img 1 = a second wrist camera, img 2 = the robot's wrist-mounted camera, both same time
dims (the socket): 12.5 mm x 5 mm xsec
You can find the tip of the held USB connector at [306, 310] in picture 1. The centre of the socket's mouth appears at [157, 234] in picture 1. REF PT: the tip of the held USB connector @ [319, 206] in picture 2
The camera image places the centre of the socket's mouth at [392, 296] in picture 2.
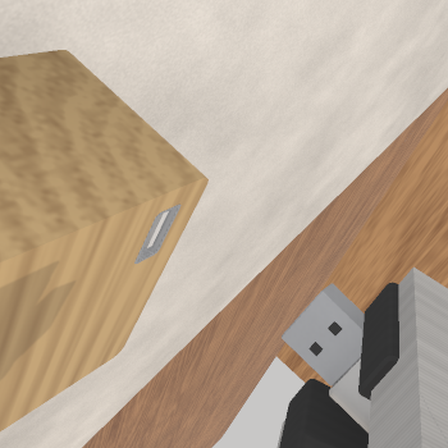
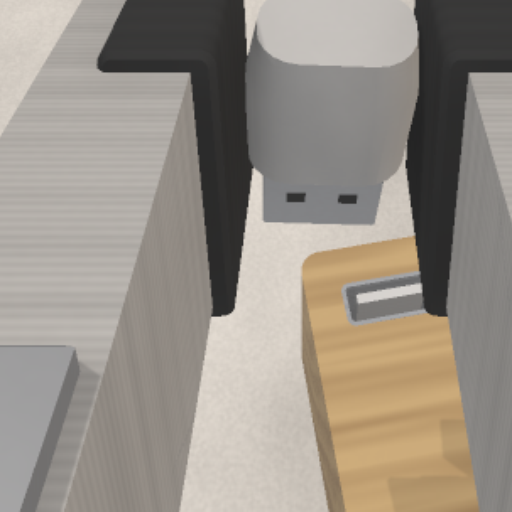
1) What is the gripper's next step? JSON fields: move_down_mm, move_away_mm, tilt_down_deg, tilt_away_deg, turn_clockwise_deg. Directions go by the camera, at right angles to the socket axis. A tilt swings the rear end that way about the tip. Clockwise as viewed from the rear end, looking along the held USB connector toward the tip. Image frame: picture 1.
{"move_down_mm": 7.6, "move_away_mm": 7.7, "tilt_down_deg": -1, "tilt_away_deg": -1, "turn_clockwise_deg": -11}
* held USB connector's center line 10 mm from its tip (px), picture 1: [349, 352]
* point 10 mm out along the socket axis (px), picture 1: [198, 272]
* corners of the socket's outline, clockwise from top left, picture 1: [158, 215], [178, 206], [156, 252], [136, 262]
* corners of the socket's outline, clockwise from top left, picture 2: [344, 287], [431, 272], [441, 306], [352, 322]
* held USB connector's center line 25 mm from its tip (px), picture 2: [333, 62]
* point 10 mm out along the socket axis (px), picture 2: [399, 265]
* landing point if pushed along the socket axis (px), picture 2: [315, 311]
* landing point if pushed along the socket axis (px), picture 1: [177, 192]
